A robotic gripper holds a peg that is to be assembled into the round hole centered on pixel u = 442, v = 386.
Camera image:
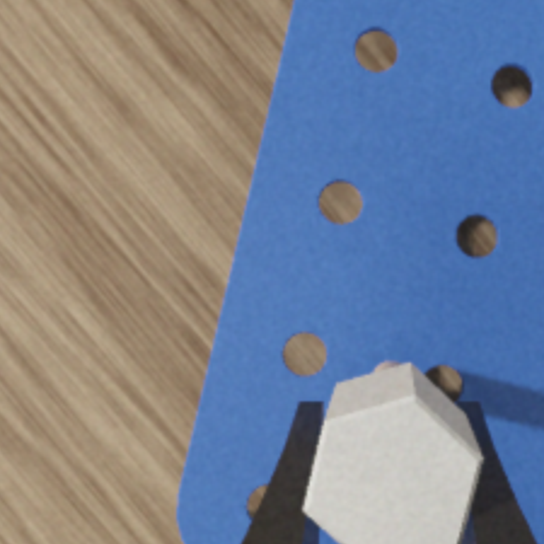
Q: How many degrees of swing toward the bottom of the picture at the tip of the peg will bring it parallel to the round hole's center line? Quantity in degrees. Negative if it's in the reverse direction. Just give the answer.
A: 7
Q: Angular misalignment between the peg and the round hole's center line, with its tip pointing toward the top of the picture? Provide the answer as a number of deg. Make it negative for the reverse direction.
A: 7
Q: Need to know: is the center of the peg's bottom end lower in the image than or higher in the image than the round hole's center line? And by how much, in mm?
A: higher, 1.5 mm
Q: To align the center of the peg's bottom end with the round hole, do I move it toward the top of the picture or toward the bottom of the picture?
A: down
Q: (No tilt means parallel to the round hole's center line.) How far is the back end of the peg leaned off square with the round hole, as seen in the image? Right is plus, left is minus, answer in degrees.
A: -4°
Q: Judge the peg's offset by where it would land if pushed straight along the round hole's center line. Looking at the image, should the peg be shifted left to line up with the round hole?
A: No
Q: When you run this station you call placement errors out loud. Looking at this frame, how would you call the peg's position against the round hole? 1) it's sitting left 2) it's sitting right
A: 1
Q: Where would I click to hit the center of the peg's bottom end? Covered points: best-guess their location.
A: (391, 379)
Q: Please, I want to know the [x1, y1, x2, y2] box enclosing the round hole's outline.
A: [420, 365, 463, 408]
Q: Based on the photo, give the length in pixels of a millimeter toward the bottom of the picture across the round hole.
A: 5.6
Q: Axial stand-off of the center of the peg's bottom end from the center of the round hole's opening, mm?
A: Unclear when looking along the axis: about 0 to 16 mm. A look from the side would settle it.
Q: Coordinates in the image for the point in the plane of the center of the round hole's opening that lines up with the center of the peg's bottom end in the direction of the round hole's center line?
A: (386, 378)
